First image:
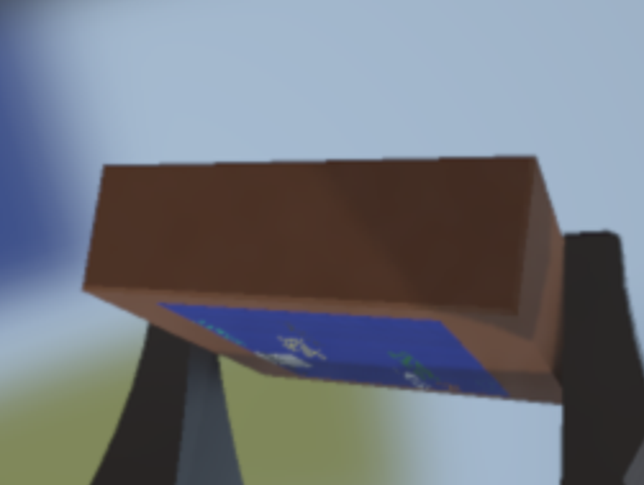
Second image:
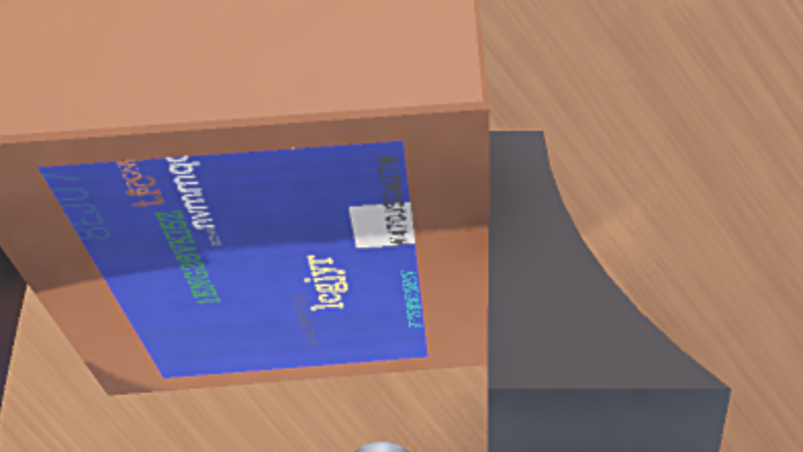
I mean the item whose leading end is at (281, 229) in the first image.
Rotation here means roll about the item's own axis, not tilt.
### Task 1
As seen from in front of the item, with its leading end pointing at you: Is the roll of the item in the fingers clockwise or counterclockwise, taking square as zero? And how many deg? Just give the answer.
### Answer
Clockwise, 4.8°
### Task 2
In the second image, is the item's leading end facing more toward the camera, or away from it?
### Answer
Away
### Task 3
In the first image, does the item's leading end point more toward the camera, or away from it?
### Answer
Toward
